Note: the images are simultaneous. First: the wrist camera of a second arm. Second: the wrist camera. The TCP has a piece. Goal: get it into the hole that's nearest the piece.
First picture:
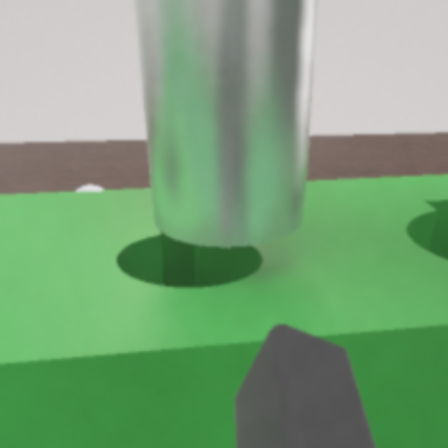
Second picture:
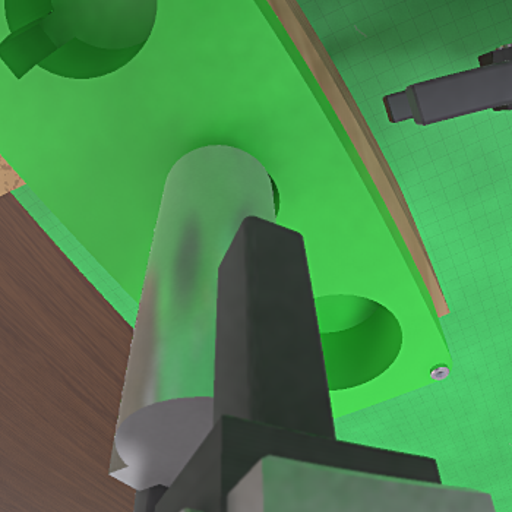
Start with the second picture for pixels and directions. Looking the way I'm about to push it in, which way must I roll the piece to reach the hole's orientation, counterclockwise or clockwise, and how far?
Clockwise, 5°.
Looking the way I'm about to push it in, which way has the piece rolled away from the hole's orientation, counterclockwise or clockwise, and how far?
Counterclockwise, 5°.
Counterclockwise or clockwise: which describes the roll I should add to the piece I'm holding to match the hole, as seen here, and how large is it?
Clockwise, 5°.
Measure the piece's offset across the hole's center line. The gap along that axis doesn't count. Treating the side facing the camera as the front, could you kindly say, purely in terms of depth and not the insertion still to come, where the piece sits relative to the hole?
In front of it
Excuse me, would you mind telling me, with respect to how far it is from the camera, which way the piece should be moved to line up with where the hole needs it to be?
Farther from the camera
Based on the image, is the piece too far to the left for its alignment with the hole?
Yes
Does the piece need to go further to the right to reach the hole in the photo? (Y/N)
Y
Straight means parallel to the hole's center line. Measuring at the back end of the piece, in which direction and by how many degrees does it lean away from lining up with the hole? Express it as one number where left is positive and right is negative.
-3°
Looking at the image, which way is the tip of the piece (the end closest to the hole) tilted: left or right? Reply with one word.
left
